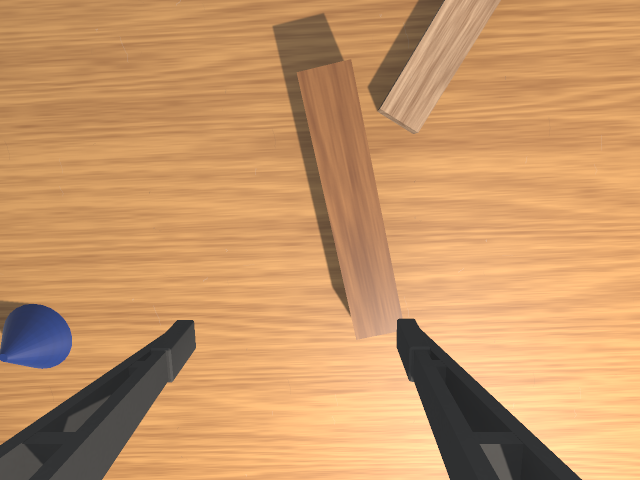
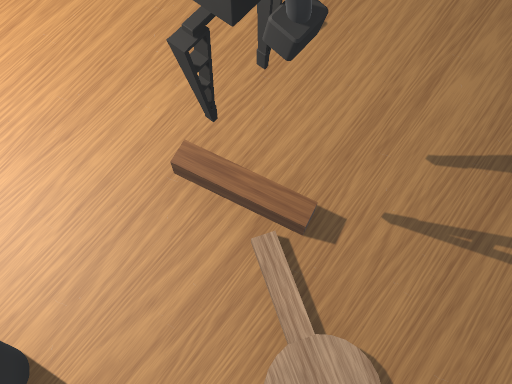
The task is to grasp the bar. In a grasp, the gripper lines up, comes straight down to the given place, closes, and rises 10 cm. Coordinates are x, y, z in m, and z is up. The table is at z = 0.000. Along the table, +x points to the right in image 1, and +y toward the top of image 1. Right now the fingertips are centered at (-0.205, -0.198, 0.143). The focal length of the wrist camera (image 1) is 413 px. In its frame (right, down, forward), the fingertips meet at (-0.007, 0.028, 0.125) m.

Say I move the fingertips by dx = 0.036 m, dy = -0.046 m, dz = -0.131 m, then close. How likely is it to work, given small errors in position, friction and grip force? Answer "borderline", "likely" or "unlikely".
likely
